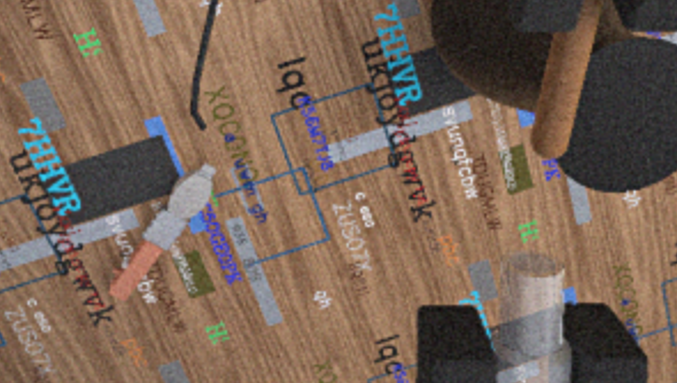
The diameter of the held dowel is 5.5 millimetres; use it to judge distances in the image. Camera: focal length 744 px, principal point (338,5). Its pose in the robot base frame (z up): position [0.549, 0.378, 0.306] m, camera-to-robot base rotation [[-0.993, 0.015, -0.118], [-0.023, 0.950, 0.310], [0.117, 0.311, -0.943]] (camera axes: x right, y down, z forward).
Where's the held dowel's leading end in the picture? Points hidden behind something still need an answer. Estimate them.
(544,156)
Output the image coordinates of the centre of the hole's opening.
(531,263)
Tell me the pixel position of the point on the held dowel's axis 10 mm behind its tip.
(559,95)
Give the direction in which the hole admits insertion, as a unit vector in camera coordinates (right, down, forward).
[0.00, 0.99, 0.11]
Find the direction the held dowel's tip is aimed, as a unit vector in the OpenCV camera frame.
[-0.14, 0.95, 0.26]
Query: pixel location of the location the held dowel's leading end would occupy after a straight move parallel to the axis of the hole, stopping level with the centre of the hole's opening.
(541,273)
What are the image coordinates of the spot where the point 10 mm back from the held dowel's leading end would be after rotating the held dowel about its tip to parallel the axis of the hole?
(546,91)
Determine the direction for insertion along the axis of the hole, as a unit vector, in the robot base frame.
[0.00, 0.98, 0.21]
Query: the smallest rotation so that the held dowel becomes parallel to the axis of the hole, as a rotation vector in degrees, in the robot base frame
[10, -2, 7]
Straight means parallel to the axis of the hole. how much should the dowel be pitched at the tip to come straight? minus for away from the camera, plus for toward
+6.5°
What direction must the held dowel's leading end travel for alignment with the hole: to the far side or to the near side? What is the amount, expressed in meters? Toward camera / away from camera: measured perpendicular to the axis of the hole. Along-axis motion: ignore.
0.0031 m to the far side
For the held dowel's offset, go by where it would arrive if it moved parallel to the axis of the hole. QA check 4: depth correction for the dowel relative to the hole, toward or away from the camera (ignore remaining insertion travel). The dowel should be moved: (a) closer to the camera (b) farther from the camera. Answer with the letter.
b
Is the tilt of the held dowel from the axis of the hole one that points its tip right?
No
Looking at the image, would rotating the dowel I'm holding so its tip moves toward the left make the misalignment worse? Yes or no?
Yes
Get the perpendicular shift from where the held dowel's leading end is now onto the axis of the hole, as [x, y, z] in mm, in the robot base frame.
[0.2, 0.7, -3.4]
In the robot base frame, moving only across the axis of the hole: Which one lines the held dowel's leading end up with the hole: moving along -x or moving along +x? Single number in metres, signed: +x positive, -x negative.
0.0002
